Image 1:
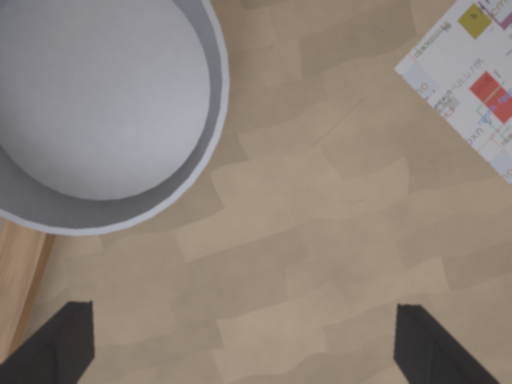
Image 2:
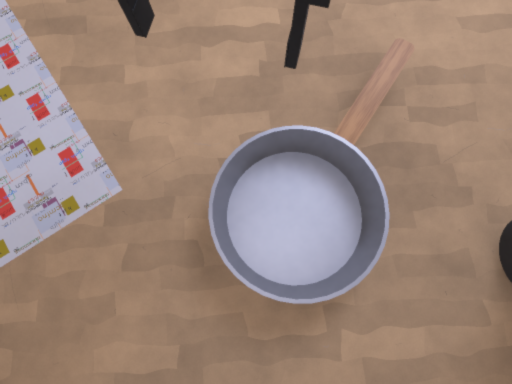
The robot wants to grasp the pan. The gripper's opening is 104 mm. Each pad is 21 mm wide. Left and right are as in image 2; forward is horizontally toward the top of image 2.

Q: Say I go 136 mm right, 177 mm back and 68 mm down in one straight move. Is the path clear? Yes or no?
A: Yes
